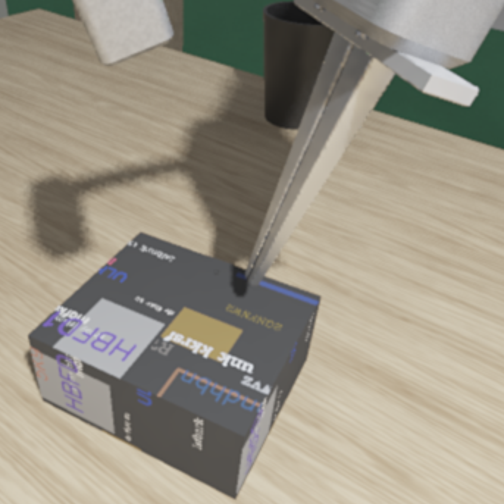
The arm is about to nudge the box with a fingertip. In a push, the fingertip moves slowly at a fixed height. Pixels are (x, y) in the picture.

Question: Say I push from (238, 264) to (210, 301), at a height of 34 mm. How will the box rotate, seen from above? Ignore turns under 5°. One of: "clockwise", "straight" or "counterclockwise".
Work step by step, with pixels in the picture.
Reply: In the picture, it goes mostly down.
The center of mass is at (181, 348). Projected to the push's height, it's at (182, 337).
The push's line passes through the center of mass.
Pushing down, through the center of mass, slides it with almost no turn.
Answer: straight
